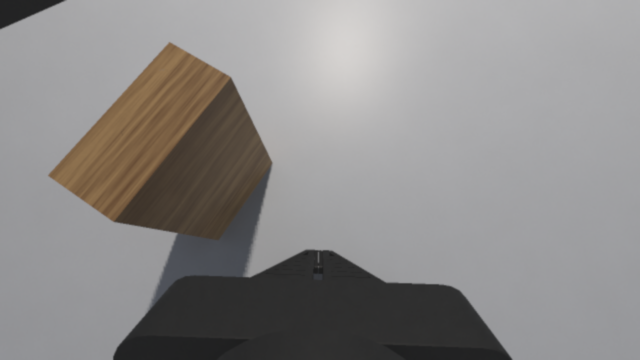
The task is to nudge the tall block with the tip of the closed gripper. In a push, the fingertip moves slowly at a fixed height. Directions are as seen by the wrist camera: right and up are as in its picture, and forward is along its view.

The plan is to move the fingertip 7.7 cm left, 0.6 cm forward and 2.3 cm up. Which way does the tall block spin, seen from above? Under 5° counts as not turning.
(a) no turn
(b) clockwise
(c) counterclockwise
b
